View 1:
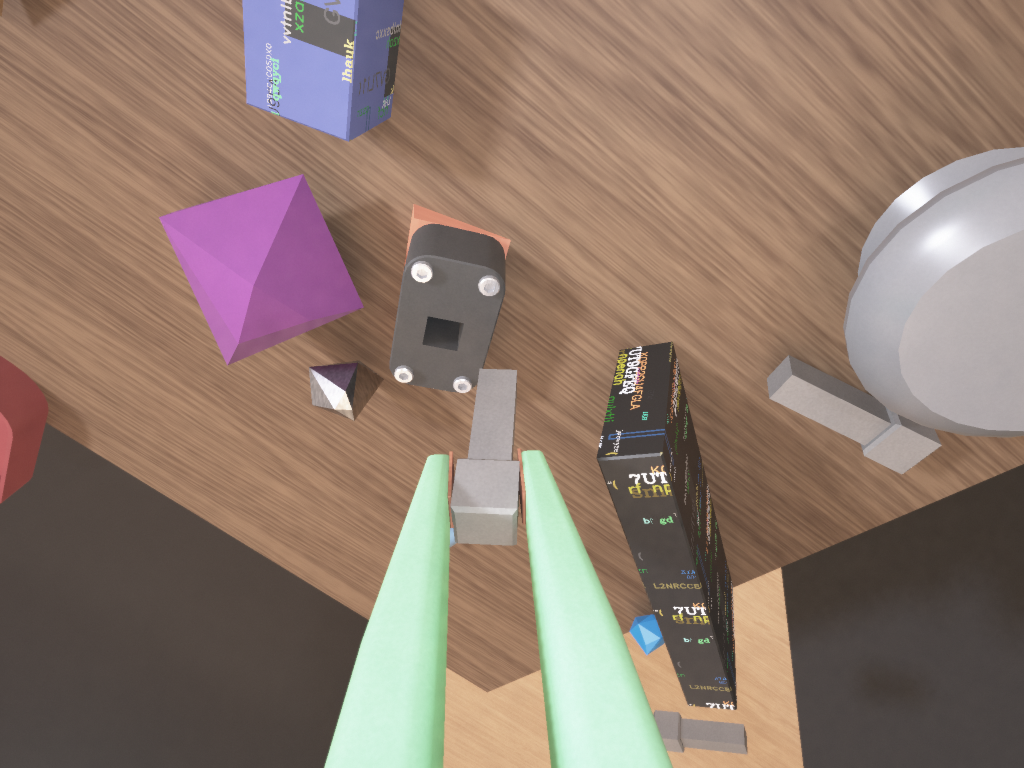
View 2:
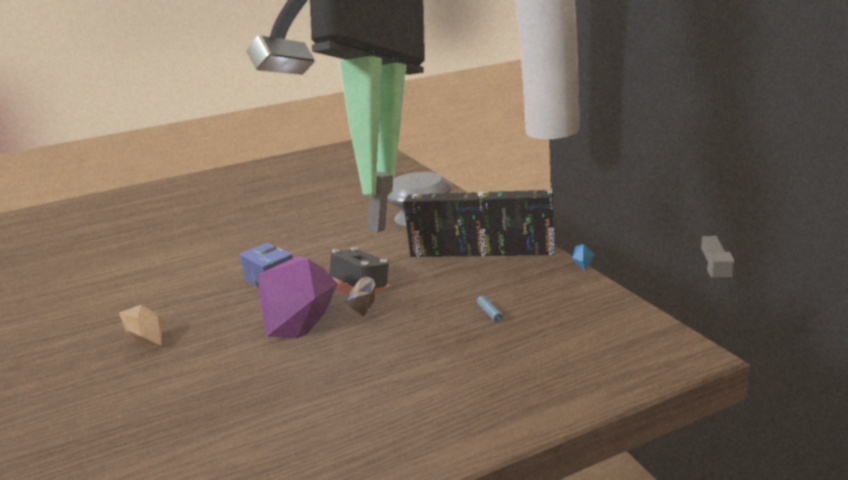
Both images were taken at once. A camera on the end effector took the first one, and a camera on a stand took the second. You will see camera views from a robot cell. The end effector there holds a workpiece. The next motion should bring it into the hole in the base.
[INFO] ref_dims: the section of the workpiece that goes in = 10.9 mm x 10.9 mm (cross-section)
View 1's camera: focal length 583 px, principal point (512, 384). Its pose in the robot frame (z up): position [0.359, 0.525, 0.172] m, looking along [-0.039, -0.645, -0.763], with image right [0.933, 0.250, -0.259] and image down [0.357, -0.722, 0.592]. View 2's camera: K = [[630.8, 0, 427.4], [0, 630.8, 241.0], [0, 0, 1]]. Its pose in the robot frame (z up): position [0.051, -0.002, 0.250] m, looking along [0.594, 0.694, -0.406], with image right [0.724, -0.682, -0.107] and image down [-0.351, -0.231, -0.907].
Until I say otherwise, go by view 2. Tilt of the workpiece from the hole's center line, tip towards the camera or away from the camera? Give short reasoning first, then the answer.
If it were straight, the workpiece would be seen about 78° from end-on
It's seen about 74° from end-on
Its tail end leans 78 - 74 = 4° towards the camera, so its tip points away from the camera
Answer: away
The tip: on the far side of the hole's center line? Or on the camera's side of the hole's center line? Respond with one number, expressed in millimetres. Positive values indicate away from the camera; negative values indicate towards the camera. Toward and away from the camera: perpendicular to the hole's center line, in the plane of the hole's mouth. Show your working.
View 2: tip at (376, 229), hole at (360, 257)
View 1: tip at (498, 382), hole at (442, 334)
Let g be the gap along the axis, d the offset away from view 2's camera, and s the offset to the right in view 2
s ≈ 11.8 mm
In view 2 it looks 25.1 mm out along the axis: 0.97 g + 0.26 d = 25.1
In view 1 it looks 12.2 mm out along the axis: 0.61 g - 0.57 d + 0.55 s = 12.2
Solving: g = 22.2 mm, d = 13.7 mm
Answer: 13.7
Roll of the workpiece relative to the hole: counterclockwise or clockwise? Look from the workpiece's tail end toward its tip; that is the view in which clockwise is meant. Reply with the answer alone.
counterclockwise
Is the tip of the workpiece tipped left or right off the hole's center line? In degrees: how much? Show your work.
Tip at (376, 229)
30 mm back along its center line: (378, 196)
If it were straight, that would be at (379, 195)
The difference has a component of 0.4 px left
At about 1.17 px/mm, that's 0.4 / 1.17 = 0.3 mm
Its tail end leans asin(0.3 / 30) = 1° that way, so its tip points right
Answer: right, 1 deg
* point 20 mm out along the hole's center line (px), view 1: (438, 374)
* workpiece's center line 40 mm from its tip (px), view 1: (487, 494)
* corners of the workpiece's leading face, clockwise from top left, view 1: (479, 368), (517, 369), (516, 396), (480, 395)
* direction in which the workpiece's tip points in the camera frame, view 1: [0.05, -0.69, 0.72]
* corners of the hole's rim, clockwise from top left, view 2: (350, 256), (361, 255), (369, 258), (358, 259)
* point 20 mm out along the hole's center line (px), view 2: (362, 234)
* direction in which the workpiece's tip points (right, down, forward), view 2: [-0.10, 0.95, 0.29]
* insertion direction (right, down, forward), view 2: [-0.10, 0.97, 0.22]
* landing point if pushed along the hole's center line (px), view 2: (374, 254)
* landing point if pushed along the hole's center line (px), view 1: (498, 336)
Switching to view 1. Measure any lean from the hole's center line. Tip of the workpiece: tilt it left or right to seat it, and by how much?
Left by 4°
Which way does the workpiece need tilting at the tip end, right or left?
Left
